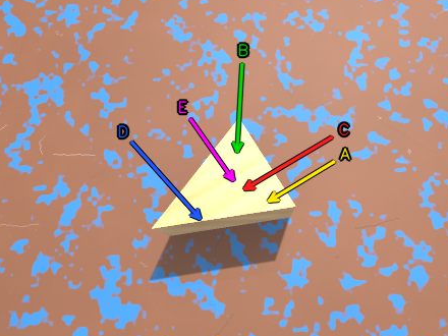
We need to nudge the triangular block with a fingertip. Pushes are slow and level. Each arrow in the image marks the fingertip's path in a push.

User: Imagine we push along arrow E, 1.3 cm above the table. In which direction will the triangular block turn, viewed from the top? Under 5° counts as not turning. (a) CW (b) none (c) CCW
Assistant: a
